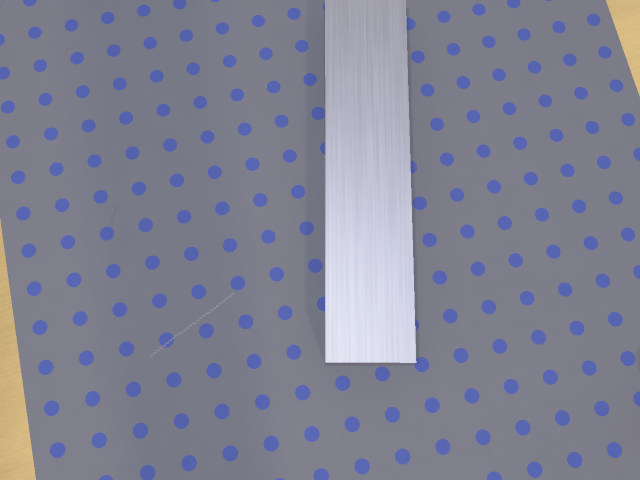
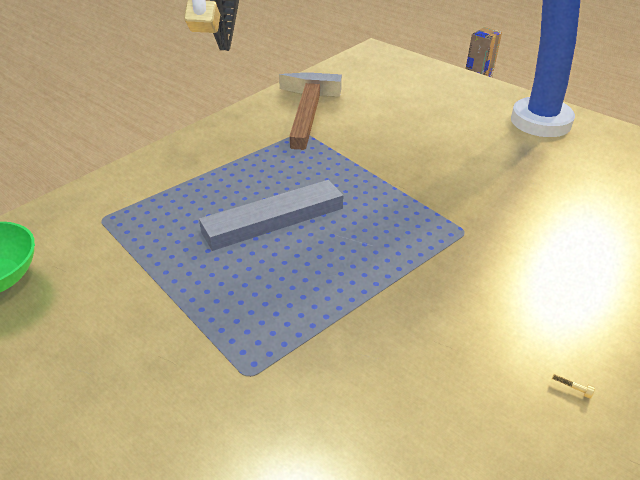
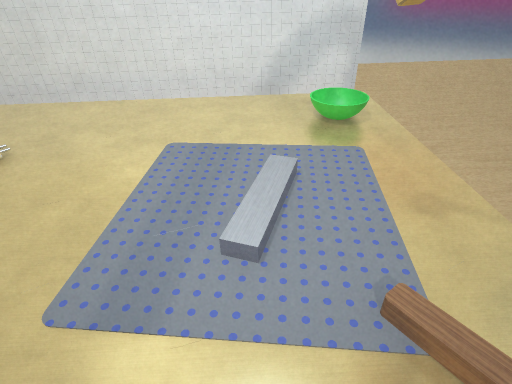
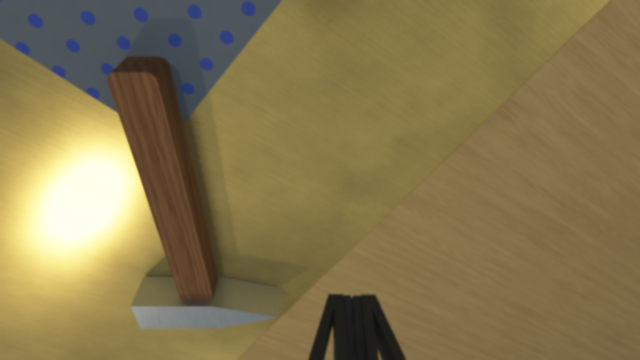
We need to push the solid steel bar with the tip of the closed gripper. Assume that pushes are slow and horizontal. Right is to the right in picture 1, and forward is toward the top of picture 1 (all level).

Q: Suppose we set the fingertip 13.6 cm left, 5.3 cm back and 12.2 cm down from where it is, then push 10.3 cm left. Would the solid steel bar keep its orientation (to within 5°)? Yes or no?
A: No
